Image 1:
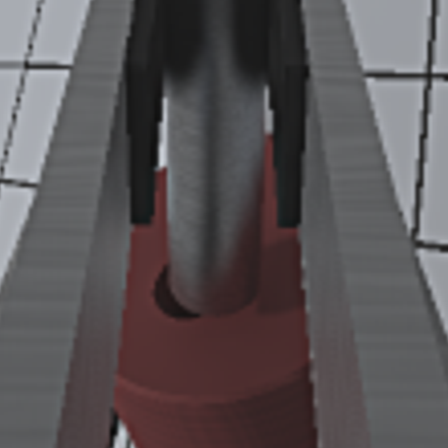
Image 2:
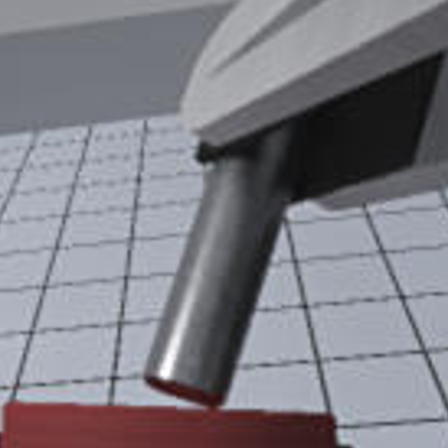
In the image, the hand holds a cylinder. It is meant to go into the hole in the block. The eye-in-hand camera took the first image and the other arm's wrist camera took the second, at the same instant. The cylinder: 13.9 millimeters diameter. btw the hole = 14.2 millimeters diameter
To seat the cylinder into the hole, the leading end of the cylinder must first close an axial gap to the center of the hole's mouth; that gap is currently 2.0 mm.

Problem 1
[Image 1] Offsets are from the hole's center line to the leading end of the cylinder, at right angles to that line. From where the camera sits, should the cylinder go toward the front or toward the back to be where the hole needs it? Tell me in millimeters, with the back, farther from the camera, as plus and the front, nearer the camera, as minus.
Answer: +4.1 mm
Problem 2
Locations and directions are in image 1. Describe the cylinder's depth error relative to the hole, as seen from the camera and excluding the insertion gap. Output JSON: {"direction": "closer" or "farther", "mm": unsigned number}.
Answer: {"direction": "closer", "mm": 4.1}
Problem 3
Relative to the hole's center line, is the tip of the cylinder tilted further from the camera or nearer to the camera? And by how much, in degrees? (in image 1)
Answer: further, 6 degrees
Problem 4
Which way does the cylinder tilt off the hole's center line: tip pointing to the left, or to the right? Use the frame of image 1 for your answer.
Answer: left
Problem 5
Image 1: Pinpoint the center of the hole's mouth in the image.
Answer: [196, 281]
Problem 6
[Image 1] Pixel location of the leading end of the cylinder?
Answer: [214, 282]
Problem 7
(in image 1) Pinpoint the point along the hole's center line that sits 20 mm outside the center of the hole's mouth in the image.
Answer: [155, 184]
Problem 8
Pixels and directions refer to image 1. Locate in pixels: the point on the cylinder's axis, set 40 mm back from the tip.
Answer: [216, 64]
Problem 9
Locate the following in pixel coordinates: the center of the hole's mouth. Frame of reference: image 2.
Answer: [151, 406]
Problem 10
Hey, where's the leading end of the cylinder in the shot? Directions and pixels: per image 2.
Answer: [182, 395]
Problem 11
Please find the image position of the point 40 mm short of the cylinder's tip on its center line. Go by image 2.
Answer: [256, 165]
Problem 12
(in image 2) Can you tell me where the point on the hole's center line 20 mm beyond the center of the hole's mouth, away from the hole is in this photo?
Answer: [156, 280]
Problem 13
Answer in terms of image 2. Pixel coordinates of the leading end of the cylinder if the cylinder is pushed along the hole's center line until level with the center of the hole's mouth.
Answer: [181, 407]
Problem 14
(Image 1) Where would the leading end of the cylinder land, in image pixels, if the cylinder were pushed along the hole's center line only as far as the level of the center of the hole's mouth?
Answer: [218, 292]
